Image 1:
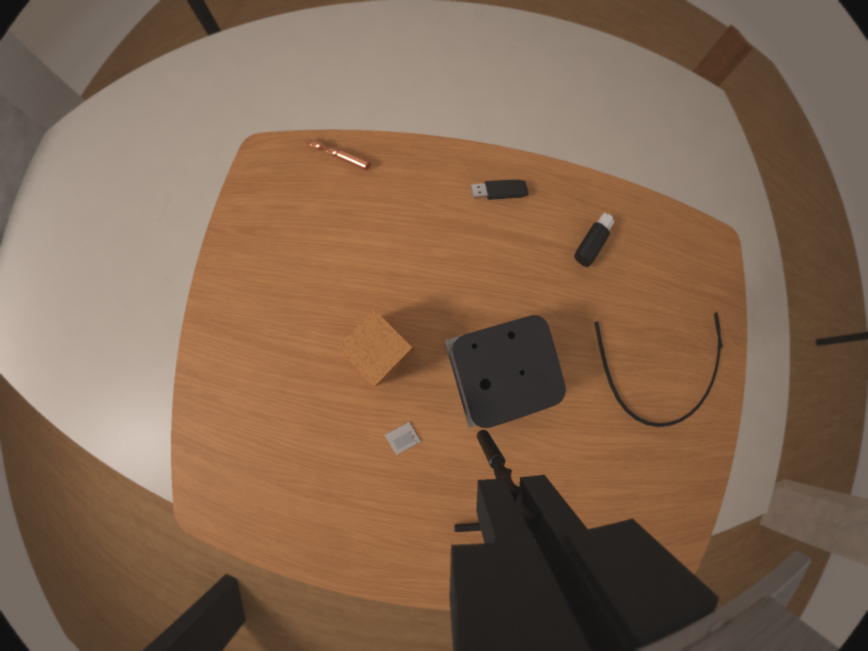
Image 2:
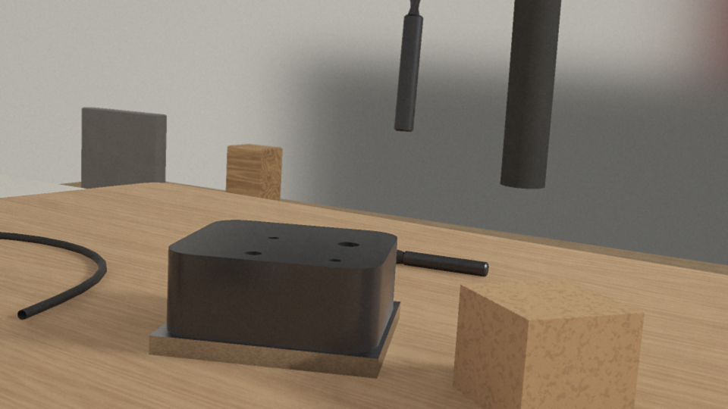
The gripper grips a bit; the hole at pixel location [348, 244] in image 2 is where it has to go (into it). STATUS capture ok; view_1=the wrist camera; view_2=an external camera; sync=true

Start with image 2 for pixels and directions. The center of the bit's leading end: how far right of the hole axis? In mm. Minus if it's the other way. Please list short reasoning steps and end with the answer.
Leading end at x=403, y=131, hole at x=348, y=244
Gap along the axis ≈ 37.1 mm
Pushed straight in, it lands at x=396, y=235
Its miss has a component of 47.6 px right
Scale that way ≈ 2.92 px/mm
Offset = 47.6 / 2.92 = 16.3 mm
=> +16.3

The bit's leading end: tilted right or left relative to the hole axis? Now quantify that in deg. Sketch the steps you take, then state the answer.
Leading end at x=403, y=131
30 mm back along its center line: x=411, y=44
If it were straight, that would be at x=409, y=44
The difference has a component of 2.4 px right
At about 2.91 px/mm, that's 2.4 / 2.91 = 0.8 mm
Its tail end leans asin(0.8 / 30) = 2° that way, so its leading end points left
=> 2° left

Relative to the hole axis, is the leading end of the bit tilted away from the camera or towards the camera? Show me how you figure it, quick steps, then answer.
If it were straight, the bit would be seen about 86° from end-on
It's seen about 90° from end-on
Its tail end leans 90 - 86 = 4° away from the camera, so its leading end points towards the camera
=> Towards

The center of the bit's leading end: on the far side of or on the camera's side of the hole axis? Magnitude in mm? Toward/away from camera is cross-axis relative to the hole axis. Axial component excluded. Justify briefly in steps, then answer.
Leading end at x=403, y=131, hole at x=348, y=244
Gap along the axis ≈ 37.1 mm
Pushed straight in, it lands at x=396, y=235
Its miss has a component of 11.5 px away from the camera
Scale that way ≈ 0.57 px/mm
Offset = 11.5 / 0.57 = 20.2 mm
=> 20.2 mm to the far side
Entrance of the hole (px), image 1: x=485, y=384
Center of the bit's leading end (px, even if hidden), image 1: x=482, y=435
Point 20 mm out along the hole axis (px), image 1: x=491, y=386
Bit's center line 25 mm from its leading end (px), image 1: x=491, y=450
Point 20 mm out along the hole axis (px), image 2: x=351, y=184
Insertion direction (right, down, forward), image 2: [-0.06, 0.99, 0.15]
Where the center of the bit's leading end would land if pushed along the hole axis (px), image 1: x=473, y=423
